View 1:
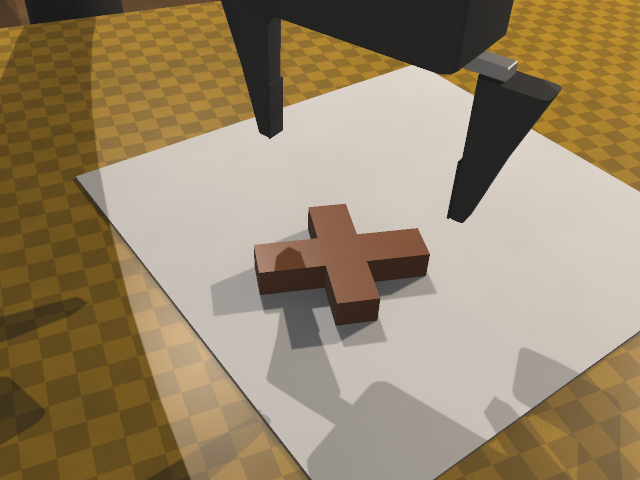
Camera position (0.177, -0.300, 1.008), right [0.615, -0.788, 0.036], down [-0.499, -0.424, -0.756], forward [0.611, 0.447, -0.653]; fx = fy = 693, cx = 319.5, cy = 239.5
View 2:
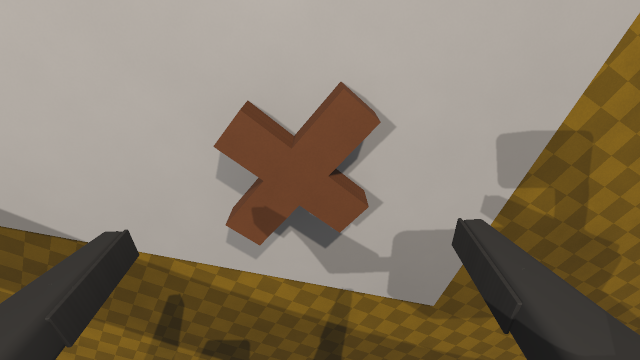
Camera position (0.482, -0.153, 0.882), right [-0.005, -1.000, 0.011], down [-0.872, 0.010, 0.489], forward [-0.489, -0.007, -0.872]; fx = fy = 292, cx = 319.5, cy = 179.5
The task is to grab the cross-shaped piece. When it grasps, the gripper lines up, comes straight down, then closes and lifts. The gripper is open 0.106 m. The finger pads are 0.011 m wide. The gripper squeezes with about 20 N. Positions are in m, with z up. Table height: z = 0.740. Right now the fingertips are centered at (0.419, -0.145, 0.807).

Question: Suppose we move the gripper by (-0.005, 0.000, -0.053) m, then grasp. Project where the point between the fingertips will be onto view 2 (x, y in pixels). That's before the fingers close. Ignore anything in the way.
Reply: (301, 174)

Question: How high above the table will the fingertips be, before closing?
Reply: 0.014 m

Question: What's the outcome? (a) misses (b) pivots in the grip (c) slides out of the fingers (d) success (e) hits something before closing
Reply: d
